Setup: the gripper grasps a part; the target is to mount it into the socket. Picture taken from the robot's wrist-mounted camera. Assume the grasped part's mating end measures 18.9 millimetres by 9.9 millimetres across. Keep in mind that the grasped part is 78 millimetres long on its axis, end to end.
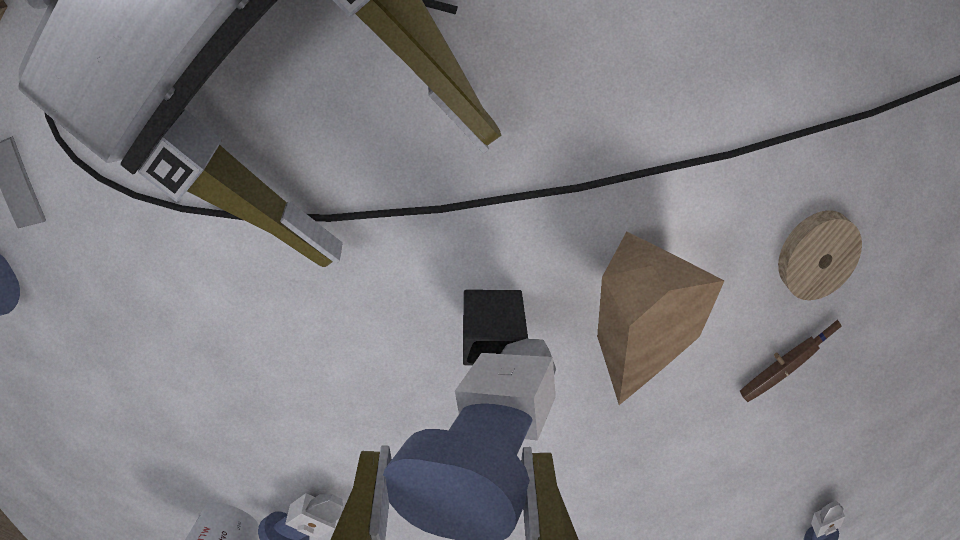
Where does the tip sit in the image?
(534, 344)
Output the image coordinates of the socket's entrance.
(495, 352)
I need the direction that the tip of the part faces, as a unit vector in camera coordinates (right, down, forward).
[0.34, -0.35, 0.87]
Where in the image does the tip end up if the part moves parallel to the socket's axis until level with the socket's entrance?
(534, 341)
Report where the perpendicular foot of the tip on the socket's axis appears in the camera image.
(495, 355)
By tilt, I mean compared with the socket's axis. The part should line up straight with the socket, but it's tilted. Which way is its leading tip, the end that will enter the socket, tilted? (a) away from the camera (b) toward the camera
a
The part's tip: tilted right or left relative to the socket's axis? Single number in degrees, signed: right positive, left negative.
19
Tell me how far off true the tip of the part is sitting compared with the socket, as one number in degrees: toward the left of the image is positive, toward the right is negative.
-19°
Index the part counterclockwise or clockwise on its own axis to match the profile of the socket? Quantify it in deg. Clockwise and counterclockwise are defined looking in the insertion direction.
clockwise, 11°
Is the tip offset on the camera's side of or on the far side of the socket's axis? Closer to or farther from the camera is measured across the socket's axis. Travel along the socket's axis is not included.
camera's side
